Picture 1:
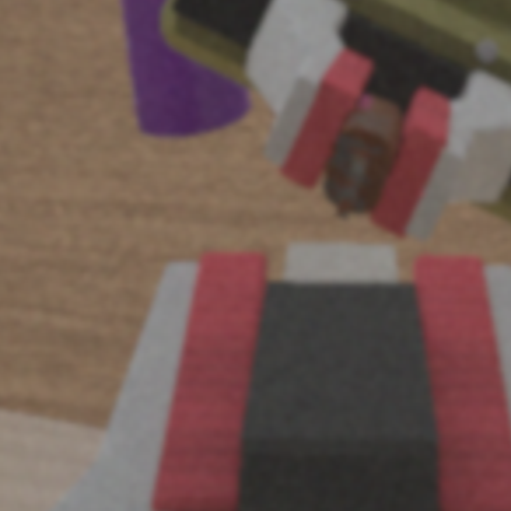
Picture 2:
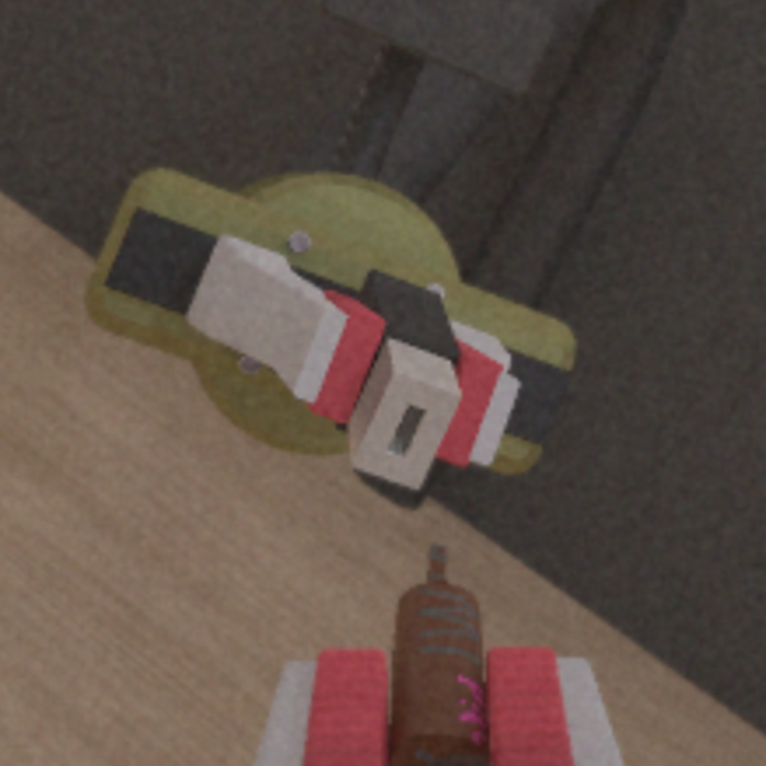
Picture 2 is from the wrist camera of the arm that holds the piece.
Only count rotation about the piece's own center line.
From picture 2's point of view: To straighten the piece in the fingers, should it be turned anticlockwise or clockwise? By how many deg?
6° anticlockwise
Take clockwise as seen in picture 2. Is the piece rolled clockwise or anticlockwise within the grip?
Clockwise
